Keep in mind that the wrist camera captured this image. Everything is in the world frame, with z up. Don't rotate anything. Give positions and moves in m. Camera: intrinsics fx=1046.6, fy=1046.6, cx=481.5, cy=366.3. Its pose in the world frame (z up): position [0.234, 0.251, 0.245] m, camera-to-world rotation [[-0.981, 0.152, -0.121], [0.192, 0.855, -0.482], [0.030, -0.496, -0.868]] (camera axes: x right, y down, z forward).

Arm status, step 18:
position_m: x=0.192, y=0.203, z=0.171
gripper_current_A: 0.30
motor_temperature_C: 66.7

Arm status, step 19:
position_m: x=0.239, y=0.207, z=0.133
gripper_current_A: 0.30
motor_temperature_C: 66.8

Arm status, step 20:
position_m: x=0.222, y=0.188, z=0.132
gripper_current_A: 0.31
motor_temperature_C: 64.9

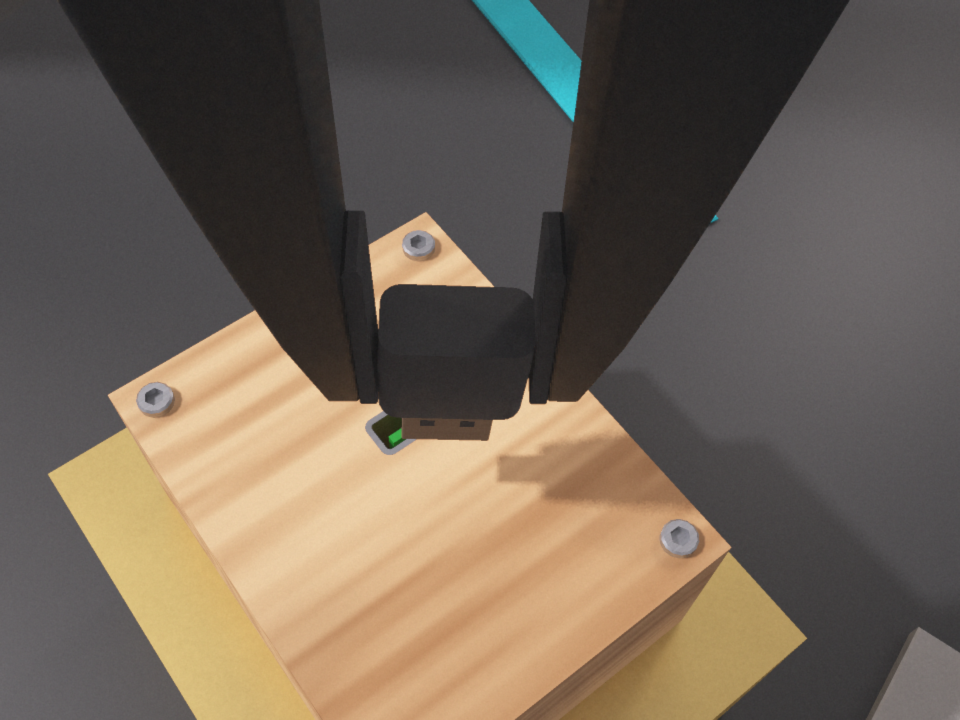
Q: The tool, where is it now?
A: x=0.222, y=0.188, z=0.132
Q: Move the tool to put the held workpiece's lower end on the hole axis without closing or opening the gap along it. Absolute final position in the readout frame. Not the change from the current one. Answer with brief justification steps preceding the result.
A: Now at x=0.222, y=0.188, z=0.132
Move by x=0.003, y=-0.010, z=0.000
x: 0.222 + 0.003 = 0.225
y: 0.188 - 0.010 = 0.178
z: 0.132 + 0.000 = 0.132
Answer: x=0.225, y=0.178, z=0.132
